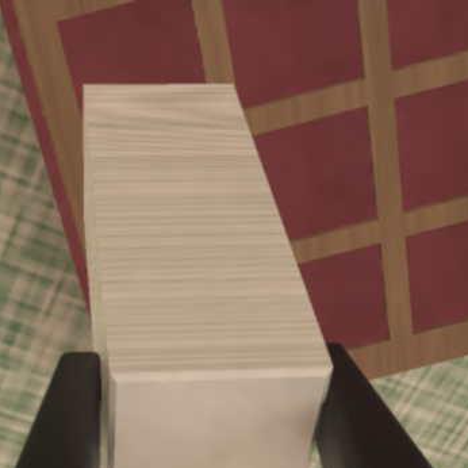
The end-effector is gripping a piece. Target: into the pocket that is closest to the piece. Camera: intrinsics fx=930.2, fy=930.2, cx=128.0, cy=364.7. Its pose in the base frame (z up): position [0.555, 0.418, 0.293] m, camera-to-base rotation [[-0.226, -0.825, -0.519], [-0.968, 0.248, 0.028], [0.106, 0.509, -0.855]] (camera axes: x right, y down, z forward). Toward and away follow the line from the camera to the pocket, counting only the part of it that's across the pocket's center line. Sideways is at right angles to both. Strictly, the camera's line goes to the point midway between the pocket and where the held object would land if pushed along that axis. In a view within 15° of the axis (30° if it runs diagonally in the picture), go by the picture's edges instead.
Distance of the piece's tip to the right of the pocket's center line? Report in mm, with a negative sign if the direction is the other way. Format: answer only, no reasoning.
-3.6
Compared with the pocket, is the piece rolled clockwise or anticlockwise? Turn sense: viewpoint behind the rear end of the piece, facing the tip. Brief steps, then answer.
Across its tip, its midline runs from (87, 150) to (220, 148)
Matched to the pocket, that would run from (89, 164) to (220, 134)
So it's rolled about 14° clockwise
Answer: clockwise
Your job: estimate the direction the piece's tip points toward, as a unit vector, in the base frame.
[0.19, -0.07, -0.98]
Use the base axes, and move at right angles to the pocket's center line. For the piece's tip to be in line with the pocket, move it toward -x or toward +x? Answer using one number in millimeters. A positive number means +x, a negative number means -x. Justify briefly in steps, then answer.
Move to the right ≈ 3.6 mm, along [0.19, -0.98, 0.00]
Move further from the camera ≈ -5.1 mm, along [-0.98, -0.19, 0.00]
x: 3.6 × 0.19 + -5.1 × -0.98 = 5.7 mm
Answer: +5.7
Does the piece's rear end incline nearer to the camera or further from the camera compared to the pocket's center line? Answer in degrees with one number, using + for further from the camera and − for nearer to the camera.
+10
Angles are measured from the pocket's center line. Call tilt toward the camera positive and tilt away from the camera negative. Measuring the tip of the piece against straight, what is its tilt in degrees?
+10°
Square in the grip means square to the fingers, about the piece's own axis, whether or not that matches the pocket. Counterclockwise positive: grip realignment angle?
+4°
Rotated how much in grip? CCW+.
-4°
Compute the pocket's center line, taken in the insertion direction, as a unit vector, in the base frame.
[0.00, 0.00, -1.00]
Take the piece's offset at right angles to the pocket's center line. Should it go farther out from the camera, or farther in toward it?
Farther in toward the camera, 5.1 mm.
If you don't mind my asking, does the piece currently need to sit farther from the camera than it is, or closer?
closer
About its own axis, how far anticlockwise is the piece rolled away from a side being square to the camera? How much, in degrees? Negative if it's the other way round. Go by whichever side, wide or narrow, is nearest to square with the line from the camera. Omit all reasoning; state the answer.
-13
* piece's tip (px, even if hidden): (154, 149)
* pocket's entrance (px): (137, 72)
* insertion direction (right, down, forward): [-0.11, -0.51, 0.85]
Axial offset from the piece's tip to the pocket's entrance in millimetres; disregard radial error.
Hard to tell from nearly end-on: probably 26 to 51 mm. A side view would help.
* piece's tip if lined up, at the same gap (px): (160, 120)
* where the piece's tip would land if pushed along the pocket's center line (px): (132, 97)
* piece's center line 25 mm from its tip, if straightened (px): (171, 191)
